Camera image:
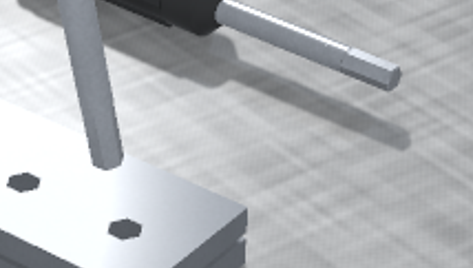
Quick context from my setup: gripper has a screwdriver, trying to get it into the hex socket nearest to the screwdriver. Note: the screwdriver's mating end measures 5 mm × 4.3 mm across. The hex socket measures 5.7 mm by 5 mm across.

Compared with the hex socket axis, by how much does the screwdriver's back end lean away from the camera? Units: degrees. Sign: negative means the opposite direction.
-1.9

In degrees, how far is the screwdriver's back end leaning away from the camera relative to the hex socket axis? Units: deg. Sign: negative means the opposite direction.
-1.9

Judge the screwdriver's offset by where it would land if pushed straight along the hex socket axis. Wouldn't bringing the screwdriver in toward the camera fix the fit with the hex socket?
Yes

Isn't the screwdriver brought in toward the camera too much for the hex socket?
No

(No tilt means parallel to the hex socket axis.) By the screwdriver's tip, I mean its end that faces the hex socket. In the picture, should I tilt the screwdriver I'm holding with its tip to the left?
Yes

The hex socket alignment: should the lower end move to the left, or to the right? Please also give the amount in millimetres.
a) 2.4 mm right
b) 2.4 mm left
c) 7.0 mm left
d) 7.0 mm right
a

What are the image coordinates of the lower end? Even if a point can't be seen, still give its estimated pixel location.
(108, 162)

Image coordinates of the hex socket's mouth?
(124, 229)

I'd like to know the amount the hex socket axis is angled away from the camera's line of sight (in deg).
54.1

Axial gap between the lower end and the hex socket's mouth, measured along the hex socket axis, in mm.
10.8 mm

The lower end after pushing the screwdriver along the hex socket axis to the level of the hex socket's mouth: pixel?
(109, 221)

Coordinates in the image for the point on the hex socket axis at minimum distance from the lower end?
(125, 169)

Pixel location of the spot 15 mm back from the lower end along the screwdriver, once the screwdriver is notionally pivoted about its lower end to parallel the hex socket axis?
(108, 73)
